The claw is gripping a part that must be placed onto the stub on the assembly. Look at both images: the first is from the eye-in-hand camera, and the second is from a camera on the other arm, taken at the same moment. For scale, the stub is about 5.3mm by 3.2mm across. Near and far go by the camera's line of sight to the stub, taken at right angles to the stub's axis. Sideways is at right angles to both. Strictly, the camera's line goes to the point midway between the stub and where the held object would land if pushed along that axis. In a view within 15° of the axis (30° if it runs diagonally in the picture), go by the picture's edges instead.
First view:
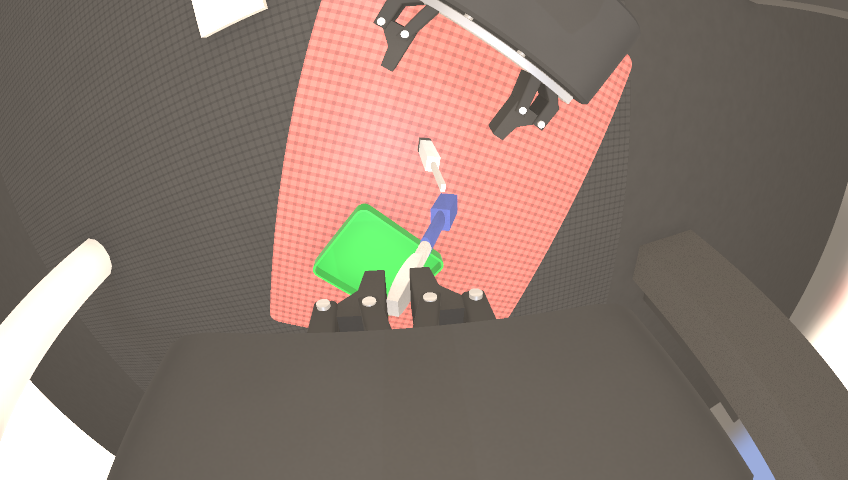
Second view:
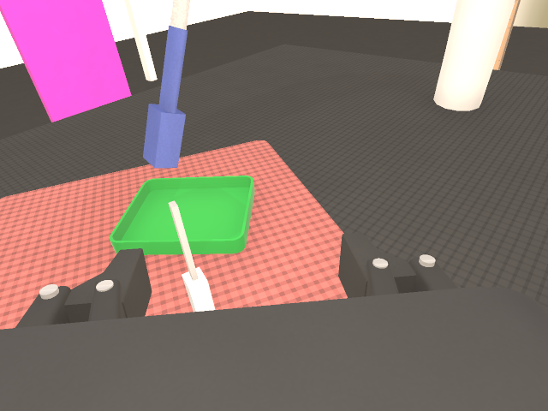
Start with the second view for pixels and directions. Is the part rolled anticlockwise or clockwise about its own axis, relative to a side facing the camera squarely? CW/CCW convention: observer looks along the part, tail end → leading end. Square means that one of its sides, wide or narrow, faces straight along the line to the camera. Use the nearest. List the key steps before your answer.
Across its leading end, its midline runs from (148, 162) to (171, 162)
Square to the camera, that would run from (147, 160) to (173, 164)
So it's rolled about 27° anticlockwise
So: anticlockwise

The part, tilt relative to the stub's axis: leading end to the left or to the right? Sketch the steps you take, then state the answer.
Leading end at (160, 162)
50 mm back along its center line: (175, 45)
If it were straight, that would be at (125, 43)
The difference has a component of 49.3 px to the right
At about 2.69 px/mm, that's 49.3 / 2.69 = 18.3 mm
Its tail end leans asin(18.3 / 50) = 21° that way, so its leading end points to the left
So: left

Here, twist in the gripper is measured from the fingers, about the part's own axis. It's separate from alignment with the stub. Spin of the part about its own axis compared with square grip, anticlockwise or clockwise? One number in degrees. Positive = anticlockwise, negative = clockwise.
+1

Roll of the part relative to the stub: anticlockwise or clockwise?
anticlockwise

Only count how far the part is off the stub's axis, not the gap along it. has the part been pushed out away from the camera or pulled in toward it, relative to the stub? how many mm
pushed out away from the camera, 1.2 mm

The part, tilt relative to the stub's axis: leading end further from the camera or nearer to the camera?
nearer

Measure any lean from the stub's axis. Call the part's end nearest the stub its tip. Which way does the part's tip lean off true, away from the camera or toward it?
Toward

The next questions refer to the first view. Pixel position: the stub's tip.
(443, 187)

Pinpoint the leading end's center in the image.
(448, 203)

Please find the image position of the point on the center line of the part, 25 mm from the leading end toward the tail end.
(439, 220)

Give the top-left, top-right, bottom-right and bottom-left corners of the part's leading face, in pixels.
(440, 192), (457, 194), (457, 213), (440, 212)

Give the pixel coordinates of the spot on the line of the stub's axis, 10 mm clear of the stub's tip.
(445, 193)

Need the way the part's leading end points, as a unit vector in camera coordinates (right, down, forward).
[0.27, -0.46, 0.85]

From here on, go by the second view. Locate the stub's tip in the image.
(172, 204)

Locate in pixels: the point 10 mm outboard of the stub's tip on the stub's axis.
(167, 187)

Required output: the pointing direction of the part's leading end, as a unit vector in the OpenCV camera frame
[-0.25, 0.89, 0.39]

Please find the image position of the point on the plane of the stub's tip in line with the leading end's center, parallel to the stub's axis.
(172, 203)

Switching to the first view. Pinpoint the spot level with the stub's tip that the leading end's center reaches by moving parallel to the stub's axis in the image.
(443, 189)
